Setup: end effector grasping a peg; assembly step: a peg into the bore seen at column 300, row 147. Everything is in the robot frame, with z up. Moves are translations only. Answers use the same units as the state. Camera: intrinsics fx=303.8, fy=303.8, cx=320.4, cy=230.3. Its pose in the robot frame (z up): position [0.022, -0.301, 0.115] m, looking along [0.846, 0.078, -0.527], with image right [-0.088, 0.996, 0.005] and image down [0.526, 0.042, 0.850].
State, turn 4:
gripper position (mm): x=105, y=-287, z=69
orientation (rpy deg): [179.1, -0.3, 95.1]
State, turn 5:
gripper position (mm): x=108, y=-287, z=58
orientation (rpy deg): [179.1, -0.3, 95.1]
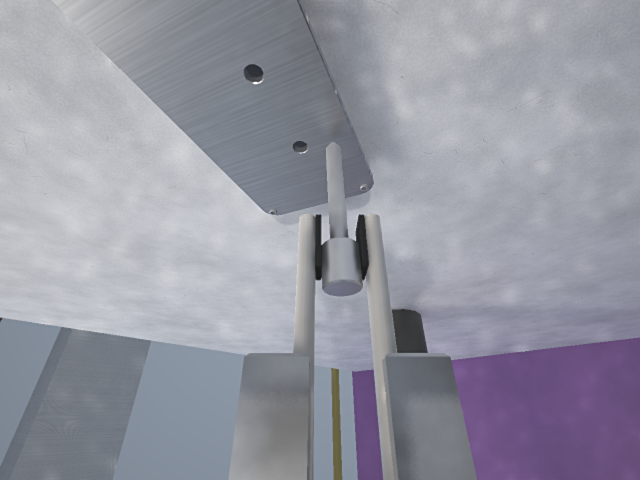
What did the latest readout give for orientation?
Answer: [179.1, -0.3, 95.1]
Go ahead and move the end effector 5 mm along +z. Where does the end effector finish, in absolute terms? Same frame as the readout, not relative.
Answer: x=108, y=-287, z=63
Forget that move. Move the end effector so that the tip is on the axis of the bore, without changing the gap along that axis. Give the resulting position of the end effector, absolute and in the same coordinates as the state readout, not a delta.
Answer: x=114, y=-300, z=58
